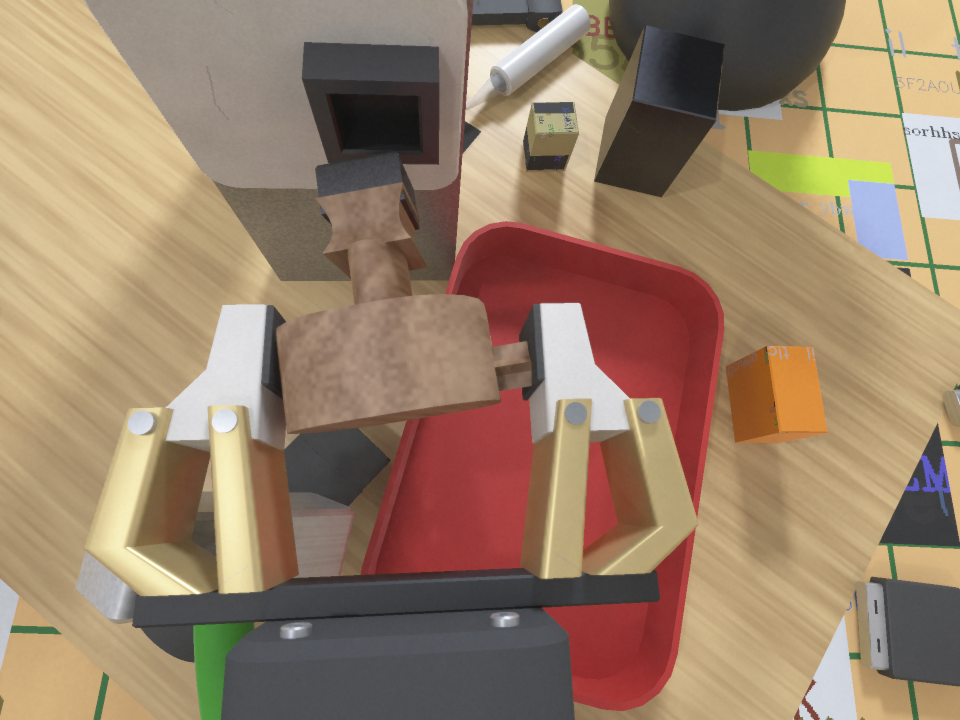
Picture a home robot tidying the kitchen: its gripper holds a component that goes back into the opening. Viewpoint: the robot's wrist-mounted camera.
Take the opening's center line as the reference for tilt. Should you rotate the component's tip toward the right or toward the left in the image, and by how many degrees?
Toward the right, 9°
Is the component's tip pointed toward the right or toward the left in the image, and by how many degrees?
Toward the left, 9°
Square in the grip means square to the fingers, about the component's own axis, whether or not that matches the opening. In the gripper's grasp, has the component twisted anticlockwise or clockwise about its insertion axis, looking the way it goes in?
Anticlockwise
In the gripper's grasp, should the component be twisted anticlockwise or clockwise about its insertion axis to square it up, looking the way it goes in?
Clockwise
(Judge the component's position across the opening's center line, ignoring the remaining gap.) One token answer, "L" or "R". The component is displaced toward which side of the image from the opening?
L
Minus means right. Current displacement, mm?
2.3 mm
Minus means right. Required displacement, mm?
-2.3 mm
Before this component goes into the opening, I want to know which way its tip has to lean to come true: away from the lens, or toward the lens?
Away from the lens
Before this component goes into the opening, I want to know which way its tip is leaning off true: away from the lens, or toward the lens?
Toward the lens
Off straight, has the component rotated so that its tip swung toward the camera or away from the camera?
Toward the camera
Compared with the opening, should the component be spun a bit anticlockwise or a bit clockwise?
clockwise
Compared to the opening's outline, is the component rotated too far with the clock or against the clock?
against
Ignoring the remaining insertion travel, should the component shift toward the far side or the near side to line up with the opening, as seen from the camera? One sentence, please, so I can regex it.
It should shift toward the near side.
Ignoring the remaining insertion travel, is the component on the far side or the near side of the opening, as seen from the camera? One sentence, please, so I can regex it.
It is on the far side.
